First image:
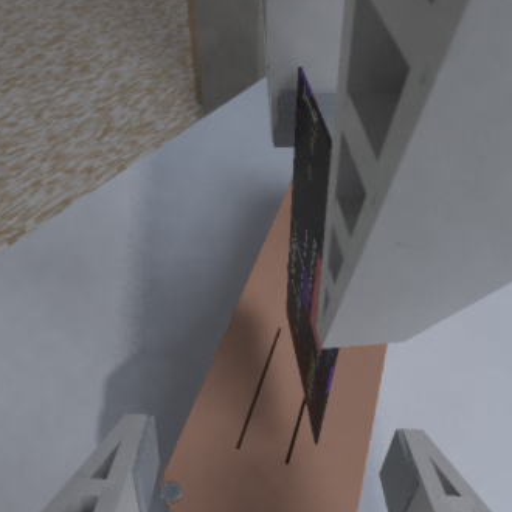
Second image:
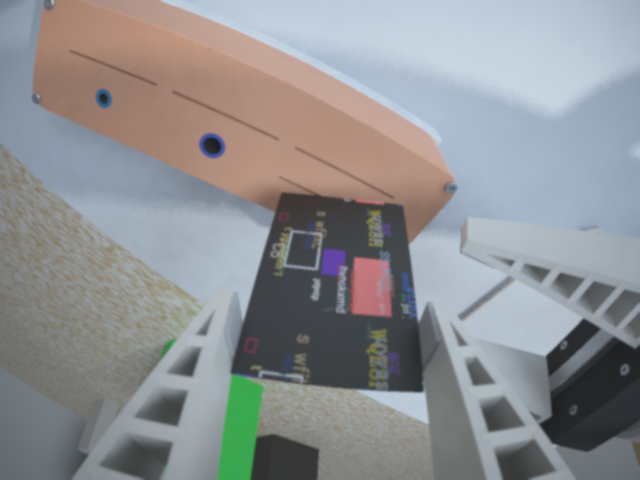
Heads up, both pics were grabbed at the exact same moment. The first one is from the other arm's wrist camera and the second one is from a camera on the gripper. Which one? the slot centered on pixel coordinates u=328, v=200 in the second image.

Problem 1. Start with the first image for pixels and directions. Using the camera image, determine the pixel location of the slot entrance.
(260, 383)
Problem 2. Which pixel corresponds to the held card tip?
(300, 371)
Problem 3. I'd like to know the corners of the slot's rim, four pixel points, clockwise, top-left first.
(277, 329), (281, 330), (240, 447), (236, 445)
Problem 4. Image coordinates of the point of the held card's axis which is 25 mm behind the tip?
(305, 327)
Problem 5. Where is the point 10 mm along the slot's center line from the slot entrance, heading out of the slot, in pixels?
(261, 369)
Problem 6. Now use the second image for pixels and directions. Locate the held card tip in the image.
(342, 198)
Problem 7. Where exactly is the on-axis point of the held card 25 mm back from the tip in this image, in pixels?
(339, 236)
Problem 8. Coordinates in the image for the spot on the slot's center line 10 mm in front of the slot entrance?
(327, 211)
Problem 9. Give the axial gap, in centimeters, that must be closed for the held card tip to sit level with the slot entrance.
1.64 cm
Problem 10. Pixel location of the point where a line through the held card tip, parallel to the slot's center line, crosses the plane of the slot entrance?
(342, 179)
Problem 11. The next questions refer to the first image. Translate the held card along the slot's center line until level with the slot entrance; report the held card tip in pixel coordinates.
(295, 393)
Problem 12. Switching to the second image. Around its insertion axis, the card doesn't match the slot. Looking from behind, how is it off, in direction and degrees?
Counter-clockwise by 25°
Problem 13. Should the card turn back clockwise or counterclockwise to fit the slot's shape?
clockwise
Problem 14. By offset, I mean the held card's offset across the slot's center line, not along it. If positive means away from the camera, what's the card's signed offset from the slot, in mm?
-12.2 mm
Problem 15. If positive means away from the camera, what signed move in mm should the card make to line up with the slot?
+12.2 mm
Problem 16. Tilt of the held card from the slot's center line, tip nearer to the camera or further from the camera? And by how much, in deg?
nearer, 2°
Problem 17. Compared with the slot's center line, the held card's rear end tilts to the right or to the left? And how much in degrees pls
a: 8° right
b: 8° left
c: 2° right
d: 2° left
d
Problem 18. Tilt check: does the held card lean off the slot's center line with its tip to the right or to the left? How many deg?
right, 2°
